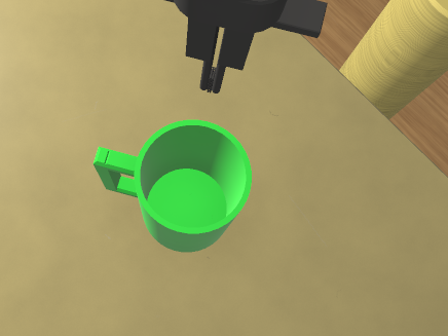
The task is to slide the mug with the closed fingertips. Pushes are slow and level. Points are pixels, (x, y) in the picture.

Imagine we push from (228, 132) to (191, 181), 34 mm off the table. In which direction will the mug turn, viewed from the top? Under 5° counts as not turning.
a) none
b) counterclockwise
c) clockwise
a
